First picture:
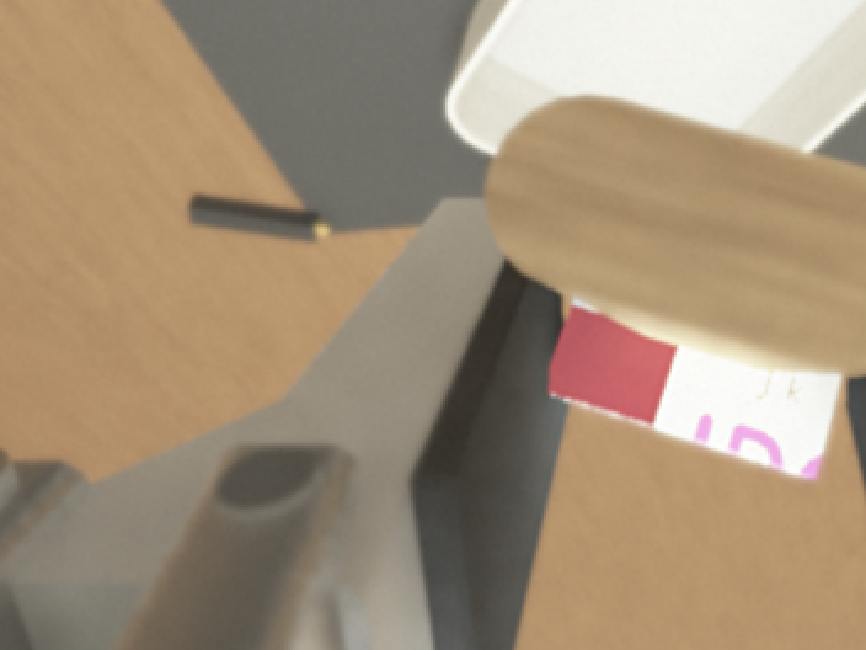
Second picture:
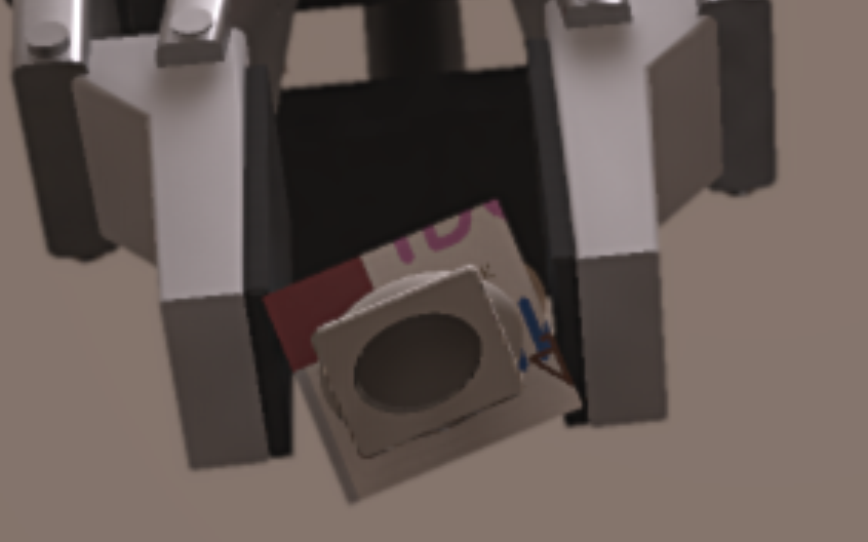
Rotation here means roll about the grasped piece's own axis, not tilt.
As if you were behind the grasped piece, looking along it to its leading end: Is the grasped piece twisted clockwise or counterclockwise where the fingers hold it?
clockwise
